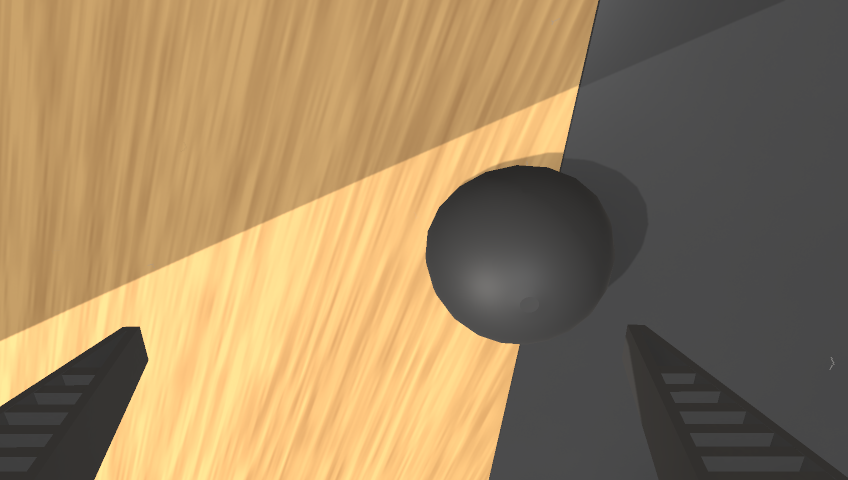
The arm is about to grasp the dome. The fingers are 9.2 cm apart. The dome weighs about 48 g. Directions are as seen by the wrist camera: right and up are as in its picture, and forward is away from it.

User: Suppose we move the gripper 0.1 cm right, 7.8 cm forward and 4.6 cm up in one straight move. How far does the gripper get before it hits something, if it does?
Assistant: All the way

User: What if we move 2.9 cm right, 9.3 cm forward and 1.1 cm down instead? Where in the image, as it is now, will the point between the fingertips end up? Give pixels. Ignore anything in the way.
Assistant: [489, 334]

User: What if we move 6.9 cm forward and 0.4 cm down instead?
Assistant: [396, 323]
